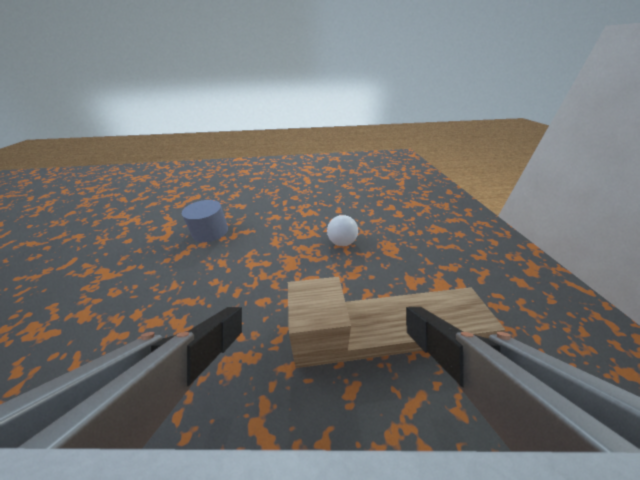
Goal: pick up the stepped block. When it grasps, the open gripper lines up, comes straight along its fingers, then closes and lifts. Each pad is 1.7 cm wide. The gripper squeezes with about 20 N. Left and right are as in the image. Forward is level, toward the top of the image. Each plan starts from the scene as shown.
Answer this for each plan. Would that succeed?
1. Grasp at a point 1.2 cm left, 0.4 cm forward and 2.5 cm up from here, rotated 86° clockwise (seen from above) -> No.
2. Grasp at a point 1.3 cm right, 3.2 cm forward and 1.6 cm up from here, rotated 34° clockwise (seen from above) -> No.
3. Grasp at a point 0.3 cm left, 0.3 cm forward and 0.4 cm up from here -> Yes.
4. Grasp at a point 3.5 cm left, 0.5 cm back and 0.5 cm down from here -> Yes.
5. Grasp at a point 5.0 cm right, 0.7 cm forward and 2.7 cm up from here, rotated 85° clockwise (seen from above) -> No.
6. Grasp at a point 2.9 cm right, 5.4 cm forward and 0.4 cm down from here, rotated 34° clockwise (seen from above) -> No.
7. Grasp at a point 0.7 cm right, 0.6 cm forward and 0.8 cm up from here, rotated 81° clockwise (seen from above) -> Yes.
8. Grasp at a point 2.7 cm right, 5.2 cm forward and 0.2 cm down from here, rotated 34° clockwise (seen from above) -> No.
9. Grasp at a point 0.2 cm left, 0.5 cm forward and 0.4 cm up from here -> Yes.
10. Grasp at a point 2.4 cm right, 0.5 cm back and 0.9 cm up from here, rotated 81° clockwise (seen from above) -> Yes.
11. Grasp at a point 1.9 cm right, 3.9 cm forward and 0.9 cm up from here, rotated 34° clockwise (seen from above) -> No.
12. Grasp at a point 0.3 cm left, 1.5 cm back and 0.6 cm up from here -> Yes.
